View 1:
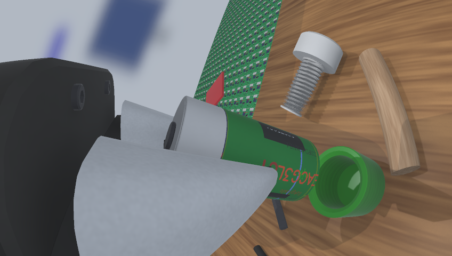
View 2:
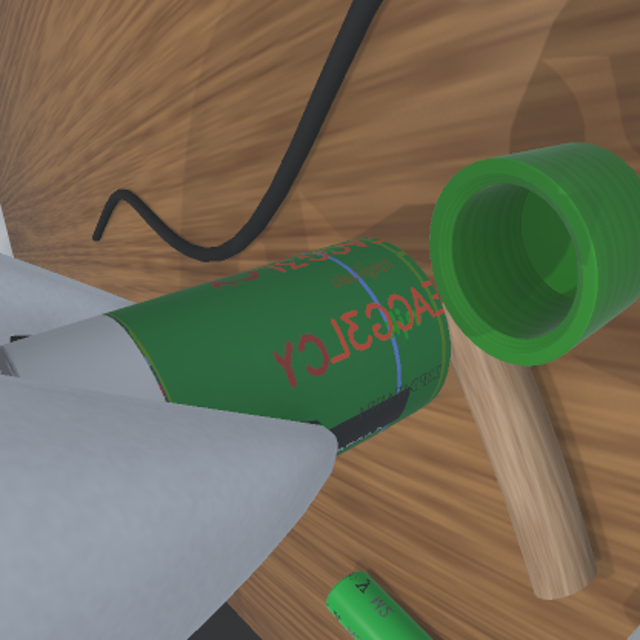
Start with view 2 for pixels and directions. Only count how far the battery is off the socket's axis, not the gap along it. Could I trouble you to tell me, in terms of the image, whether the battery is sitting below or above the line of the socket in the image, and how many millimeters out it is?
Below, 1 mm
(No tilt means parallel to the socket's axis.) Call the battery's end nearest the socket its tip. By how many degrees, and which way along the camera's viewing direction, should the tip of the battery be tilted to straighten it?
3° toward the camera
